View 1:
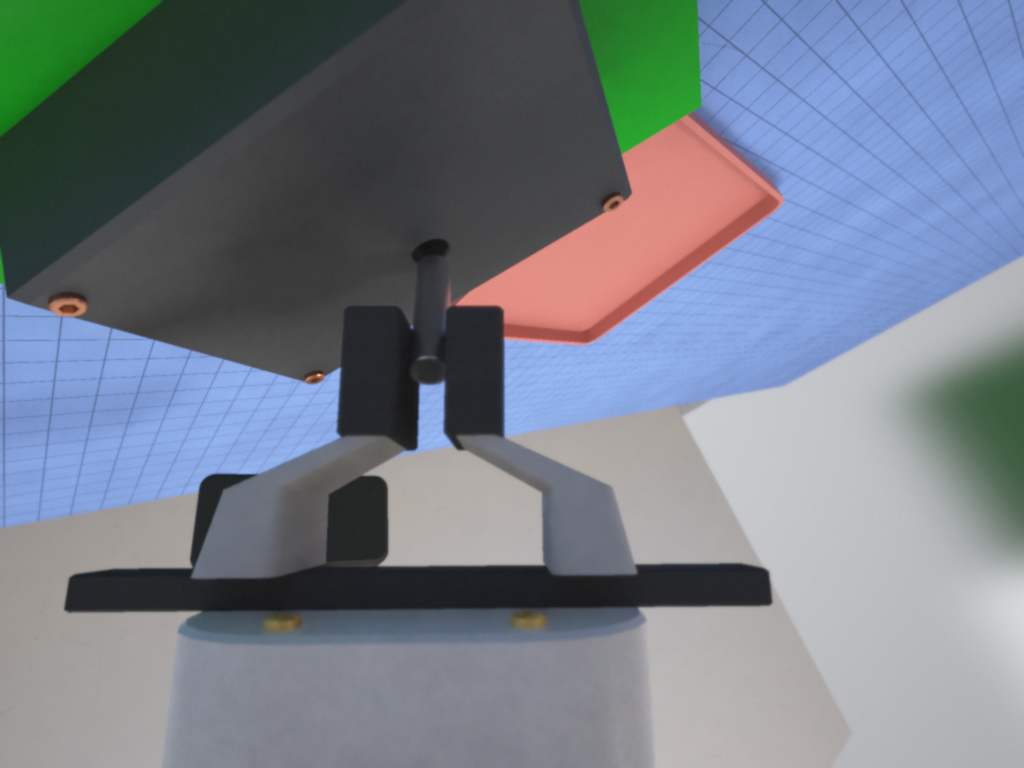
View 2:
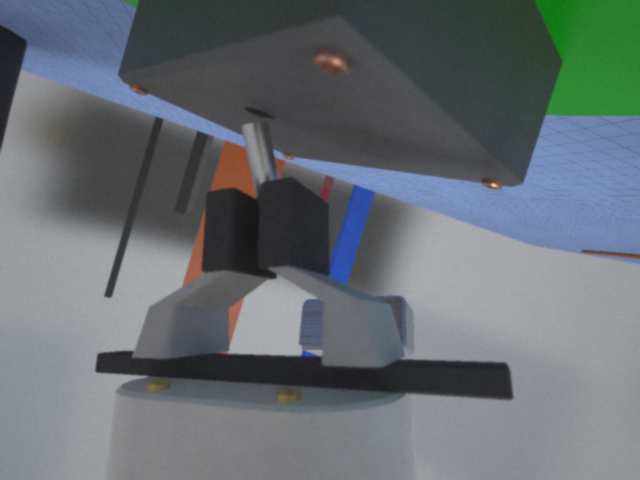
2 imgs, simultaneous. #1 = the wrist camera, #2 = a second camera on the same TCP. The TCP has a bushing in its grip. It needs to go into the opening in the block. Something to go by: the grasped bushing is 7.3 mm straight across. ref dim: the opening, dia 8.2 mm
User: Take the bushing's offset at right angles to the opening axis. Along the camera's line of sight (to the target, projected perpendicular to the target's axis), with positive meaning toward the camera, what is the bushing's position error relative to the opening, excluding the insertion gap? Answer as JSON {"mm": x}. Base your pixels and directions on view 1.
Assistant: {"mm": -1.6}
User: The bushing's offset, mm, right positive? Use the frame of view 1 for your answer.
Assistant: -0.7 mm
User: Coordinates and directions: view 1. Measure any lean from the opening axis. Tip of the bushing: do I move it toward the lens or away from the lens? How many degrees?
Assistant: Toward the lens, 27°
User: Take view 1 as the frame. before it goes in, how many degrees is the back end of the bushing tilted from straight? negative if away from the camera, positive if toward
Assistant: +27°
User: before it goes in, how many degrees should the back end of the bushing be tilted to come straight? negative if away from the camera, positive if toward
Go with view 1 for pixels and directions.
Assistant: -27°
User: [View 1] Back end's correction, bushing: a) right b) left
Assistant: a
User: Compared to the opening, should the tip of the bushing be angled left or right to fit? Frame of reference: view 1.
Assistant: Left.
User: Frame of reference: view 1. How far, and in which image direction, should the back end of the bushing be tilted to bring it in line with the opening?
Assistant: 14° to the right
